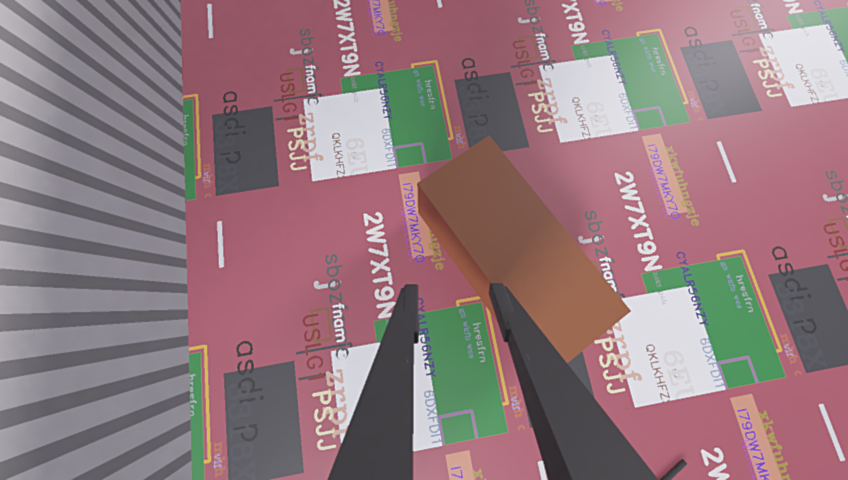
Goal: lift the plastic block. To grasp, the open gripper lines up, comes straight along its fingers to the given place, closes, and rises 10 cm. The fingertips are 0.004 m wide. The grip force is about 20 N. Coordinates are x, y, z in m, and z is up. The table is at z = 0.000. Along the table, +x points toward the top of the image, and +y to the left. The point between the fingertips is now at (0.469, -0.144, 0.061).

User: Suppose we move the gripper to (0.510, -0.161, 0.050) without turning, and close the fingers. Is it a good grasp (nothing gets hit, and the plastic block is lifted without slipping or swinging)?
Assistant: No.
